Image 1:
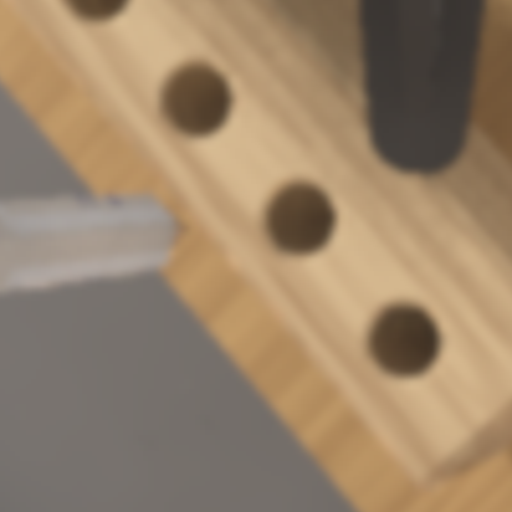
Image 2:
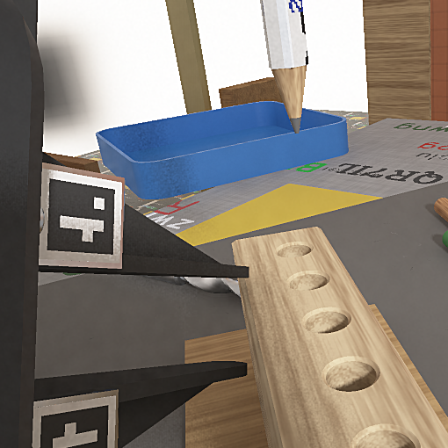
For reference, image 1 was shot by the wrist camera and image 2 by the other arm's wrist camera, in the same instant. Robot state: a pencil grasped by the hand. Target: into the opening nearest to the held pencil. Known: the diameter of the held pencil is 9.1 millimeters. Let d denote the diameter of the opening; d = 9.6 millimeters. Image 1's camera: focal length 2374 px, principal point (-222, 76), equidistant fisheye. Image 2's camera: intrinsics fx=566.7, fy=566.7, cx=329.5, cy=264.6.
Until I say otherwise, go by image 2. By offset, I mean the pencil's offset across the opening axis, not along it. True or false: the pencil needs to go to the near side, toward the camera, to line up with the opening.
False

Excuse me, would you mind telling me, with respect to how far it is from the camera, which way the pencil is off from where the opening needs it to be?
Too near the camera

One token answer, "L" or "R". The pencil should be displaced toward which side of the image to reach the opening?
L

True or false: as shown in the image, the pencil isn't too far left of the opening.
True

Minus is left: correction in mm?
-1.2 mm
